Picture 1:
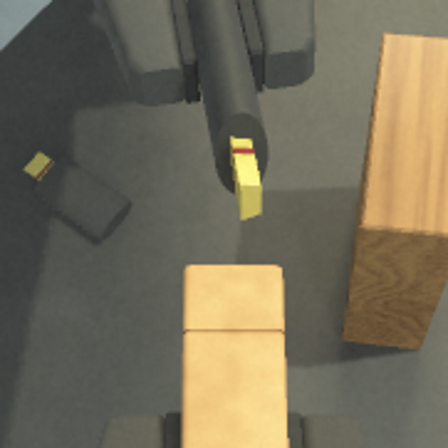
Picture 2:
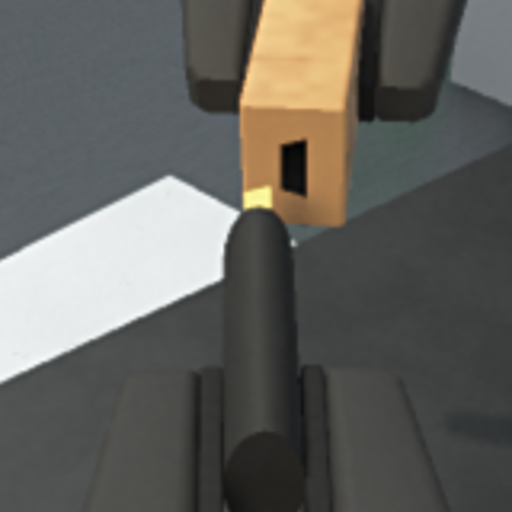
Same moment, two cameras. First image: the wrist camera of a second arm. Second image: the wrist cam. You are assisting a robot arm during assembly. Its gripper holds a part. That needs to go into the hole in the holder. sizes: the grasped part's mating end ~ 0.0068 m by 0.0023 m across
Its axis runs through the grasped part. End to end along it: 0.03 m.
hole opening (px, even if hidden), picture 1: [231, 297]
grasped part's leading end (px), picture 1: [250, 201]
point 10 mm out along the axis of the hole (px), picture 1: [231, 220]
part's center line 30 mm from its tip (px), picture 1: [212, 13]
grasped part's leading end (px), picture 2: [256, 212]
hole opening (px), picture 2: [293, 168]
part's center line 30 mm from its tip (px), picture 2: [263, 483]
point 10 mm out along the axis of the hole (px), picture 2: [281, 233]
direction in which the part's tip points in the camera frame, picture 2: [-0.02, -0.75, 0.67]
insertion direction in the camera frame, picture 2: [0.13, -0.69, 0.72]
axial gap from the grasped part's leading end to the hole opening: 10.7 mm
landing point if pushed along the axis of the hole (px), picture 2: [270, 143]
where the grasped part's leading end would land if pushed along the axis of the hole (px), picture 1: [252, 285]
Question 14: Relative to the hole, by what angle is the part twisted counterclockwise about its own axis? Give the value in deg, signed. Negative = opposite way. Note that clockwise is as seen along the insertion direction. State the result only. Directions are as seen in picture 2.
-2
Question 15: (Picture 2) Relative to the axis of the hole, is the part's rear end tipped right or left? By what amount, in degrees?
right, 9°
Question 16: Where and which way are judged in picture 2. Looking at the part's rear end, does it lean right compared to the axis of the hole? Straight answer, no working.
yes
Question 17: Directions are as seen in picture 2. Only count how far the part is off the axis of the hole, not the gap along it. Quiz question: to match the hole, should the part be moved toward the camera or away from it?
Away from it
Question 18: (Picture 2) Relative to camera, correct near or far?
Far
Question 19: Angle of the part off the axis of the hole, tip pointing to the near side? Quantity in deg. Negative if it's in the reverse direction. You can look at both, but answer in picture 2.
+3
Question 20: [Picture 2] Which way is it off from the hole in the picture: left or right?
Left
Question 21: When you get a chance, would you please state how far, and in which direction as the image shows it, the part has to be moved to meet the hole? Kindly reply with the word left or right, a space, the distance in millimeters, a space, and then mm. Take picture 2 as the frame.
right 2.6 mm
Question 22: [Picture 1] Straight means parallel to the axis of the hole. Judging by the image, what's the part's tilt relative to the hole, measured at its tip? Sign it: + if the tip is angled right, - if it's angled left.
8°
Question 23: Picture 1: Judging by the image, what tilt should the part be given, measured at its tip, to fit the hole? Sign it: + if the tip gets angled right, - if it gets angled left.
-8°
